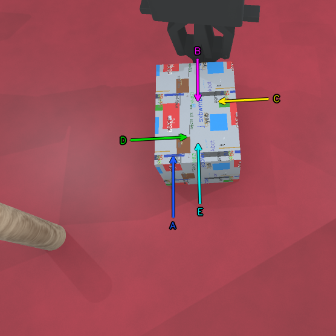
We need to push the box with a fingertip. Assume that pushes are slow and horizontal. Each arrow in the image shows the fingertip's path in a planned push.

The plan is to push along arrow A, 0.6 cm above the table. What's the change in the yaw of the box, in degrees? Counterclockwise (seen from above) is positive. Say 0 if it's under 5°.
-14
